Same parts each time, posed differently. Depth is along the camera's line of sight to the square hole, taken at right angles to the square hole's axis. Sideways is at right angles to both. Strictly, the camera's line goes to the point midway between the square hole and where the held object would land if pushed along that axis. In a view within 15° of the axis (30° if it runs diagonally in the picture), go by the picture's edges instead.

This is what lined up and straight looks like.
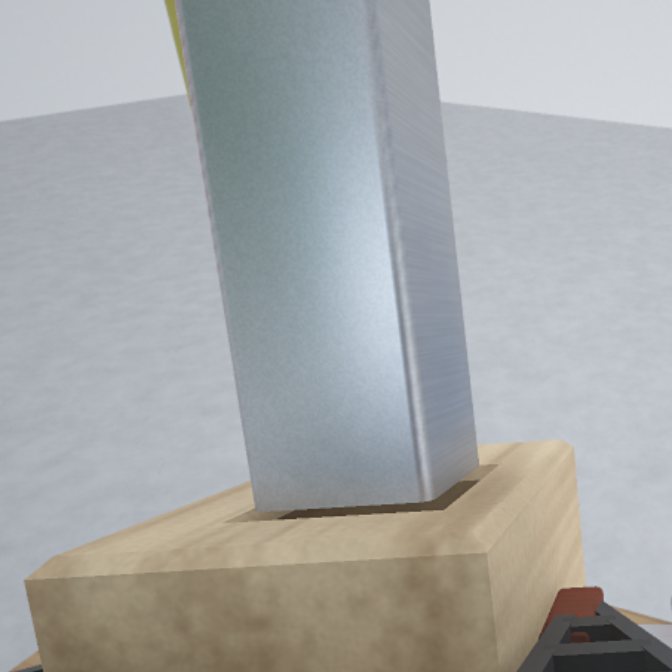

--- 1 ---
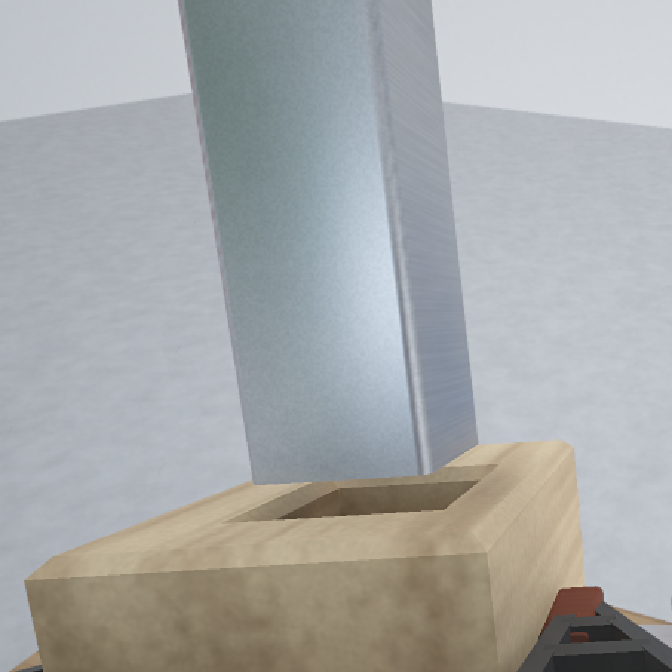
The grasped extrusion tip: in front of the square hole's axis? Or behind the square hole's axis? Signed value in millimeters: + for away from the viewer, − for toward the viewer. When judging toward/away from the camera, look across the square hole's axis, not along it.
0.1
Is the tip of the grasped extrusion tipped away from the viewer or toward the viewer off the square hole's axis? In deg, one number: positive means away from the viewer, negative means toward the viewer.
0
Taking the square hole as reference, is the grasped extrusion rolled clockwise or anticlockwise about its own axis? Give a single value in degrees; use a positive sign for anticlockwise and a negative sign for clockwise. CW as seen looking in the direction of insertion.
0
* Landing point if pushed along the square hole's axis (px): (380, 489)

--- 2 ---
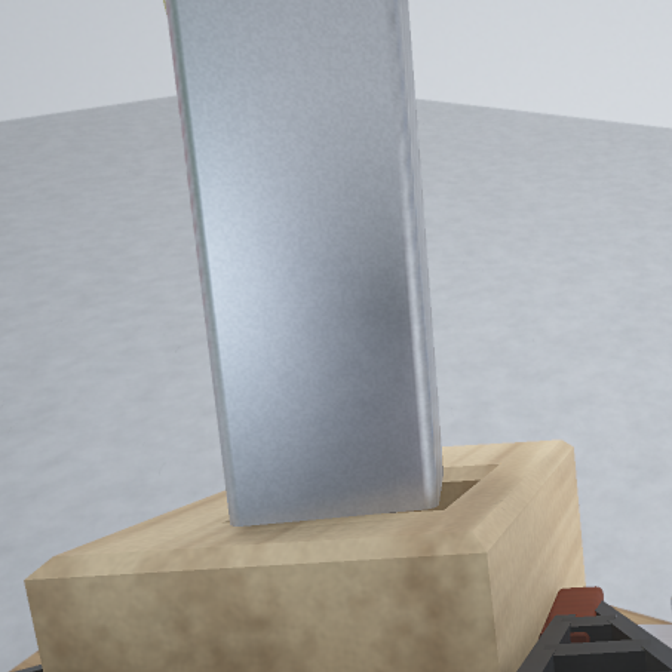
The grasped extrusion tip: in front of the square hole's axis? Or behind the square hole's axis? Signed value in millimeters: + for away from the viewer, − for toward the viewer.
-3.9
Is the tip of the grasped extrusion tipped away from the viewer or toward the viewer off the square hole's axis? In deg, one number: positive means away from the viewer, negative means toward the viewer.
1
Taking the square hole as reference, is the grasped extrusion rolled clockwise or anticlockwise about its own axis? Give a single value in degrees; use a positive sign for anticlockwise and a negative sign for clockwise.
16
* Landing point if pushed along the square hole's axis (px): (351, 500)

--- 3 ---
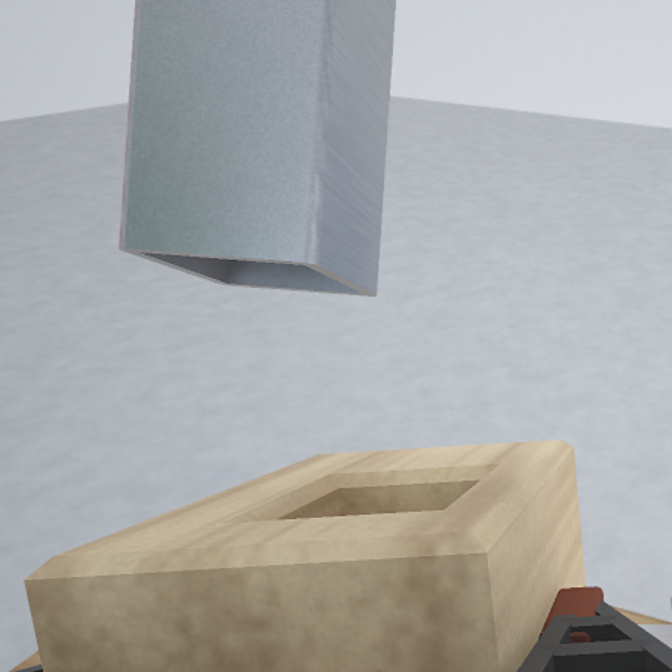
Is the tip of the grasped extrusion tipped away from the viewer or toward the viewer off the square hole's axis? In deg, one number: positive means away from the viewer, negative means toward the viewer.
-5
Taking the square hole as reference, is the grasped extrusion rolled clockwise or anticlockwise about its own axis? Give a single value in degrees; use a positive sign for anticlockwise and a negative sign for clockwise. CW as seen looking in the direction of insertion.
4
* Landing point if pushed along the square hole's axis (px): (295, 495)

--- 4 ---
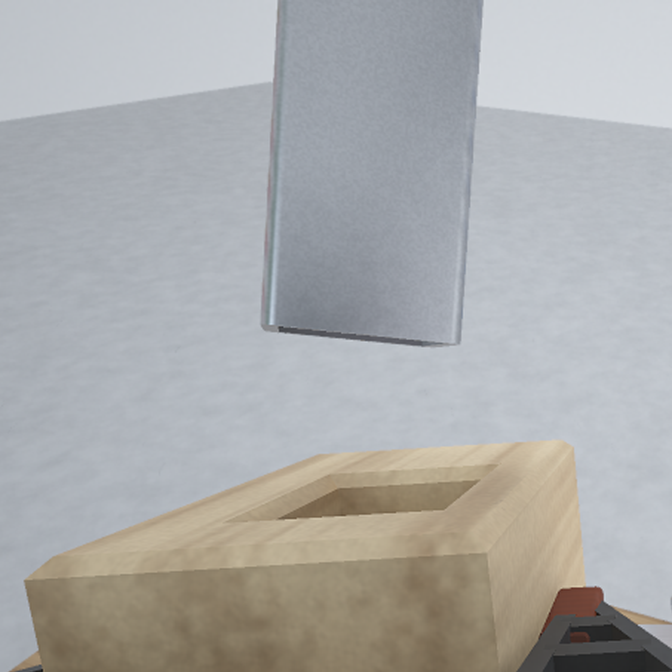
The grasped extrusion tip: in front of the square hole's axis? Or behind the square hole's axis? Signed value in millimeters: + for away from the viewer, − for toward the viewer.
0.0
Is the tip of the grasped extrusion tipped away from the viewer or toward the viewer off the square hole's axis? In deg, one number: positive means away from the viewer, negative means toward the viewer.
-3
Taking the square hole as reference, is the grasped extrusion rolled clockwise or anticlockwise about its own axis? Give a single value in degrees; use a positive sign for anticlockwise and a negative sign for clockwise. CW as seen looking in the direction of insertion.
29
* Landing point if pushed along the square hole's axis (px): (379, 489)

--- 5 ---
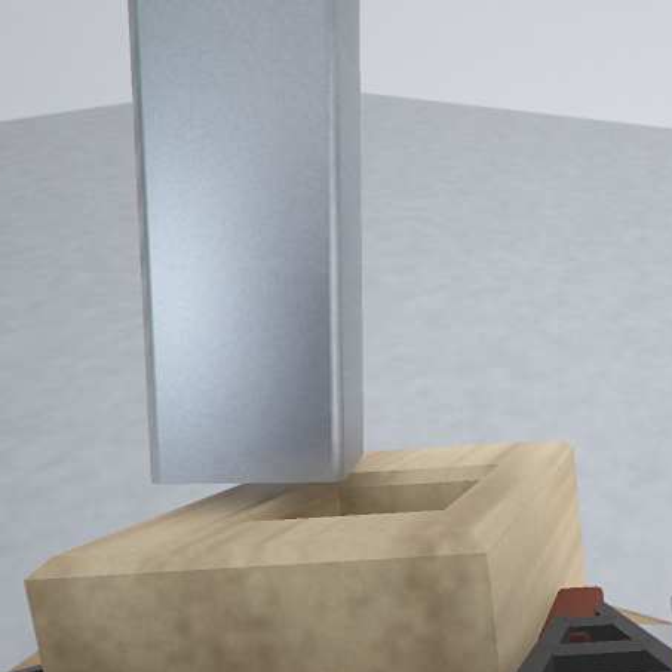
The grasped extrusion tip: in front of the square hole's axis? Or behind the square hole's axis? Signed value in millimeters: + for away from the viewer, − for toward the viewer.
11.1
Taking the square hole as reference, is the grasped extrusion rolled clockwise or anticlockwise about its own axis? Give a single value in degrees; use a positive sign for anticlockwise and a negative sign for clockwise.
17
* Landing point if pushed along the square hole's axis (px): (273, 488)

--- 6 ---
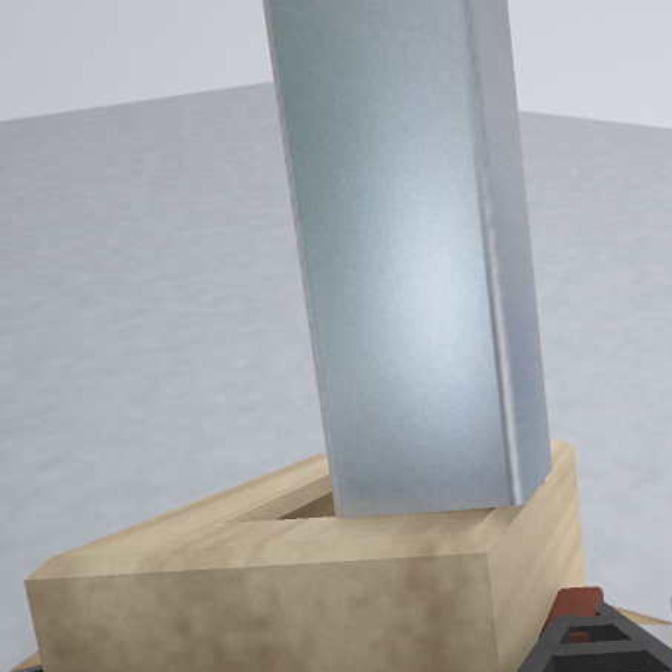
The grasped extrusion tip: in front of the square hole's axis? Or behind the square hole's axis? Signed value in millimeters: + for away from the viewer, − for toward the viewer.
-7.8
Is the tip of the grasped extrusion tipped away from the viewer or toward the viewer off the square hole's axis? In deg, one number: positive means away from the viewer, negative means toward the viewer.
-1
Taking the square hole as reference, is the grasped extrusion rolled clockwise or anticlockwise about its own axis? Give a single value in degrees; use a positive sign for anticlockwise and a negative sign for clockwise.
1
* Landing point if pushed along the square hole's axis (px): (455, 492)

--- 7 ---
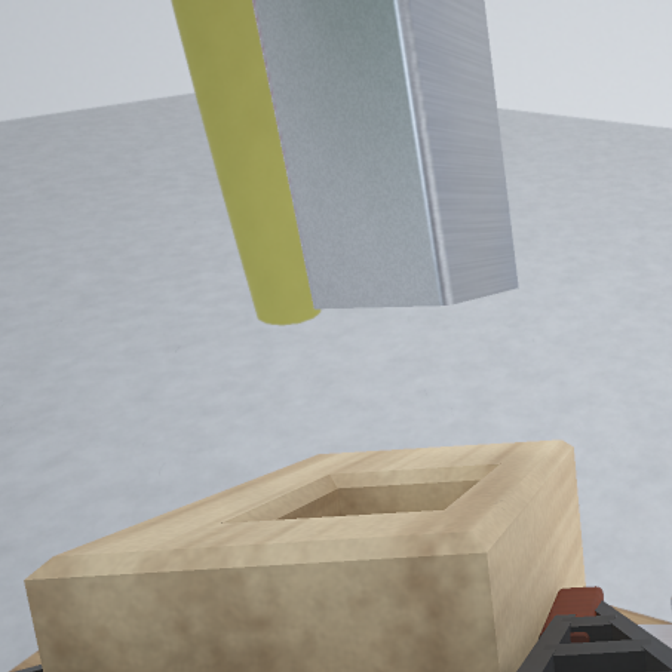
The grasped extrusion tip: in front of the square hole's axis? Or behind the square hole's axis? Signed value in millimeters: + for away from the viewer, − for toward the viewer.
11.6
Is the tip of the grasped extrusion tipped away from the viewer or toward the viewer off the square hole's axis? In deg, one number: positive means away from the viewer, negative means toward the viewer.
7
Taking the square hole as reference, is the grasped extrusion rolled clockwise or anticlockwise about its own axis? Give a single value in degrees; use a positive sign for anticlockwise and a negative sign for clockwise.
-14
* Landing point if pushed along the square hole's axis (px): (442, 464)
